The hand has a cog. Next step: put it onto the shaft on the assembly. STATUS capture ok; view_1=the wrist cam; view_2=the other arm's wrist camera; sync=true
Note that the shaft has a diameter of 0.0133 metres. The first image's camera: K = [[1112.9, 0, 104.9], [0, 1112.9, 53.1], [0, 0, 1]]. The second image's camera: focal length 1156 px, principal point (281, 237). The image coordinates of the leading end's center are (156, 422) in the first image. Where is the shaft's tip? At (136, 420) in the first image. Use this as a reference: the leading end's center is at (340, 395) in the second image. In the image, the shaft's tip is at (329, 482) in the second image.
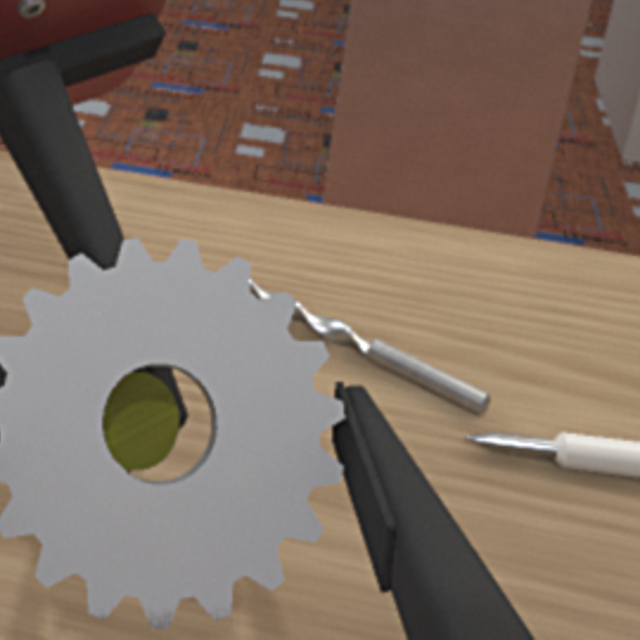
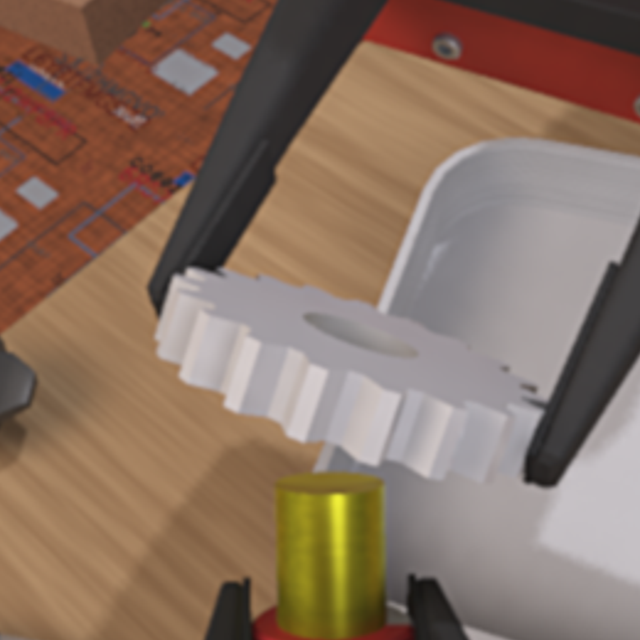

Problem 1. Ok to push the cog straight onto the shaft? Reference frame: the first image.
No. Swing the cog's tail end 21 degrees away from the camera, pivoting on its leading end. Shift the cog 1.6 mm away from the camera. Then slide it straight on.
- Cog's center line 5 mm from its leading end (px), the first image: (158, 422)
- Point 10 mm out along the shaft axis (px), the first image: (165, 421)
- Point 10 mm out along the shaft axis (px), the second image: (327, 399)
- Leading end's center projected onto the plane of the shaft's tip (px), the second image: (342, 483)
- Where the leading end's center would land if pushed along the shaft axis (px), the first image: (126, 421)

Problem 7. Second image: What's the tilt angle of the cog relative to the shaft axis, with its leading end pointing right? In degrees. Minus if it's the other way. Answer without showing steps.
-19

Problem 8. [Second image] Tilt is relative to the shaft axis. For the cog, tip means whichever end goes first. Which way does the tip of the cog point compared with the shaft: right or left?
Left
